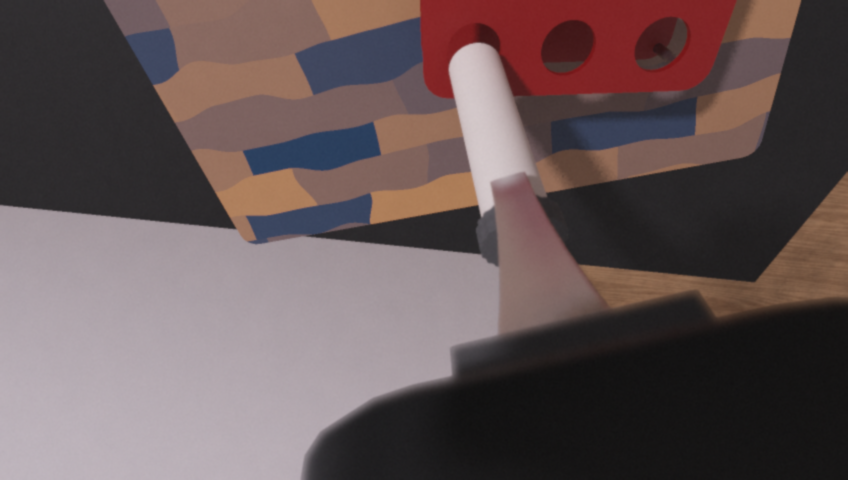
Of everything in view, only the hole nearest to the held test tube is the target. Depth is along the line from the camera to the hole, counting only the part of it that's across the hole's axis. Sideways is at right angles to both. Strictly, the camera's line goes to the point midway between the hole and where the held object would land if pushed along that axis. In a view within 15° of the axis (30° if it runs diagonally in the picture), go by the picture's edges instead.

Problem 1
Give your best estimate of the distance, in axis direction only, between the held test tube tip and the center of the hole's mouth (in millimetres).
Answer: 5.7

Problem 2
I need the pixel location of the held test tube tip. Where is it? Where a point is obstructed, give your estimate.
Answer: (474, 65)

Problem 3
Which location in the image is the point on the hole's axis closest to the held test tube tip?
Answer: (475, 56)

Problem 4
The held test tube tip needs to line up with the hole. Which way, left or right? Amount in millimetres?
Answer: 1.7 mm right

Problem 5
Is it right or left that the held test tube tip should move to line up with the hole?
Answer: right

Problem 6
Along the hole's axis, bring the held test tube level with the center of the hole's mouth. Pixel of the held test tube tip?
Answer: (472, 60)

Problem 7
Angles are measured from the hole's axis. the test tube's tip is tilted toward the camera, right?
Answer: yes

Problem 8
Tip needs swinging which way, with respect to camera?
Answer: Away from the camera.

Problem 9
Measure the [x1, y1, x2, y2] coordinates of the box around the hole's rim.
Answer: [447, 23, 501, 78]

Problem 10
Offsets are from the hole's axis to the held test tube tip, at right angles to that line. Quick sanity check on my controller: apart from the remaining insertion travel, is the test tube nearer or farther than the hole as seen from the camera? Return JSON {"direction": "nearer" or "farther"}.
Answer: {"direction": "farther"}

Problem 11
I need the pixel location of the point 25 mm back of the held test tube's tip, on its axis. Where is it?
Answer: (484, 103)

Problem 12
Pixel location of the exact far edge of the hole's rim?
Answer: (482, 76)

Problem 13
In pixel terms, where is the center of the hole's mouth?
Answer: (474, 51)

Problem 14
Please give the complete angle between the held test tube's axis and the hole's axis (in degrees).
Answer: 15
